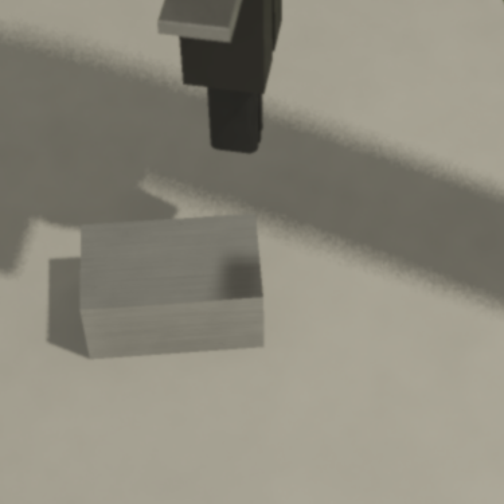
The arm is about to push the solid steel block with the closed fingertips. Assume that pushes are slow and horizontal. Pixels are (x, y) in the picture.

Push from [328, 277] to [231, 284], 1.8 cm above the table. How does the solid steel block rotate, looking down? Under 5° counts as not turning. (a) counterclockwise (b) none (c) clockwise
b

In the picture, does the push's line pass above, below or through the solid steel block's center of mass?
Through it

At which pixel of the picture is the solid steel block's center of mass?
[172, 286]

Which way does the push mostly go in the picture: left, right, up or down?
left
